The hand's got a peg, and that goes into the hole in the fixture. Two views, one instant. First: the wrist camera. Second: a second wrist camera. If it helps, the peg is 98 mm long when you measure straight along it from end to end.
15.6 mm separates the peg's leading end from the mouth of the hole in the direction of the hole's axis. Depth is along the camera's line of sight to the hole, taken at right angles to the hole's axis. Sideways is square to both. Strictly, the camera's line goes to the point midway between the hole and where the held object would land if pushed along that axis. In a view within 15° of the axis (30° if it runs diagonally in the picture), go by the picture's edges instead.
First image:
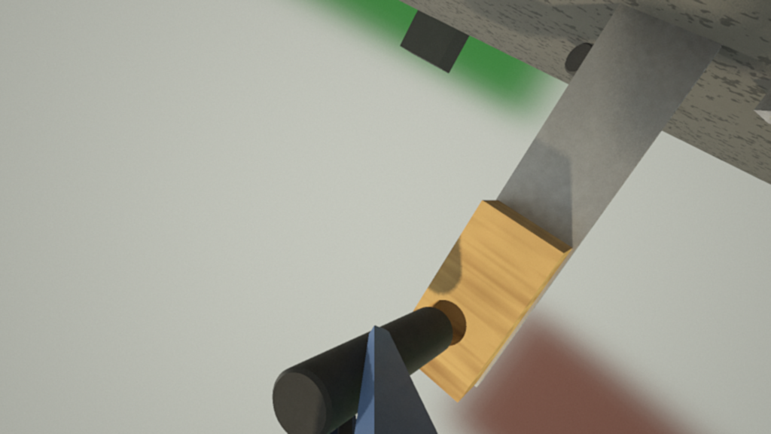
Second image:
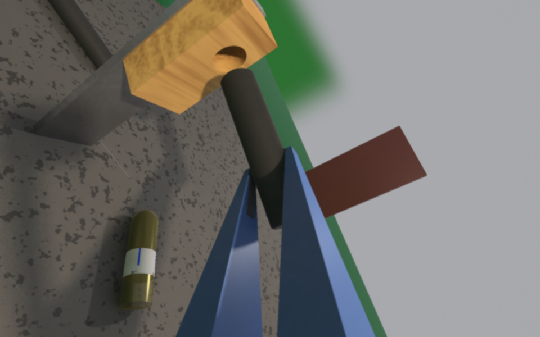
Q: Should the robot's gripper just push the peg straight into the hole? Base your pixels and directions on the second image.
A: Yes. It's lined up and straight, so slide it straight in.

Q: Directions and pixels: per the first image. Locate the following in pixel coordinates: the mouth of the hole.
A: (444, 322)

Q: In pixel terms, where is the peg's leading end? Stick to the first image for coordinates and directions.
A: (431, 329)

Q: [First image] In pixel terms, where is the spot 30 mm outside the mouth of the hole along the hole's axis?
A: (418, 337)

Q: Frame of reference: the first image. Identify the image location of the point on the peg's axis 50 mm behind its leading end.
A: (379, 360)

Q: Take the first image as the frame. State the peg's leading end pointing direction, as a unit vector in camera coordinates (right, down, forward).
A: [0.48, -0.04, 0.88]

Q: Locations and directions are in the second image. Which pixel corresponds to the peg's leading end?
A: (237, 78)

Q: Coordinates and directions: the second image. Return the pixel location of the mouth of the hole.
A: (229, 59)

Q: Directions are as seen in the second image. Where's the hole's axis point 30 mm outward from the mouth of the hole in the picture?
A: (244, 96)

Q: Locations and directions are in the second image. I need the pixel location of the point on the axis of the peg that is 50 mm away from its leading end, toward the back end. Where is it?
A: (262, 146)

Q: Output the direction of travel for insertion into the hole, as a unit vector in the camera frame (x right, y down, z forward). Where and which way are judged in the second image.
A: [-0.34, -0.89, 0.30]

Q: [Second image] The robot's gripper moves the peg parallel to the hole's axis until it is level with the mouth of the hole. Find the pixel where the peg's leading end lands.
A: (229, 59)

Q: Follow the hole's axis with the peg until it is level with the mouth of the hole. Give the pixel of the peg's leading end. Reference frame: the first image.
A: (444, 322)
